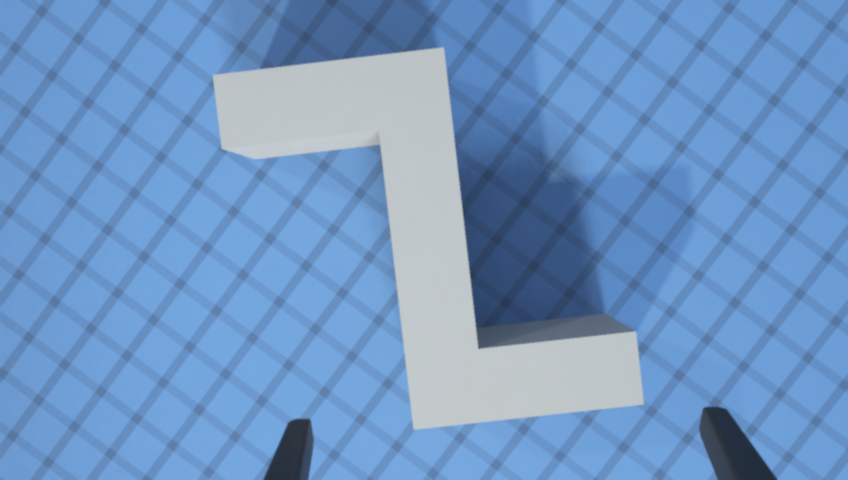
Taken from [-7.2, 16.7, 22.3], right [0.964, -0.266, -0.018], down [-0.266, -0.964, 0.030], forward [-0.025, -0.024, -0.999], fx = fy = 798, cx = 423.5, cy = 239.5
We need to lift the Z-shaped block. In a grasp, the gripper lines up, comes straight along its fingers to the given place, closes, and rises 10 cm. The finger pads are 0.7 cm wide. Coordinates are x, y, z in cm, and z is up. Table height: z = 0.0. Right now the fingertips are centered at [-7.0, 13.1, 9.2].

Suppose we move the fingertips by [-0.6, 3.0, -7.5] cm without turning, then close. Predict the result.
It's held firmly, and lifts cleanly.
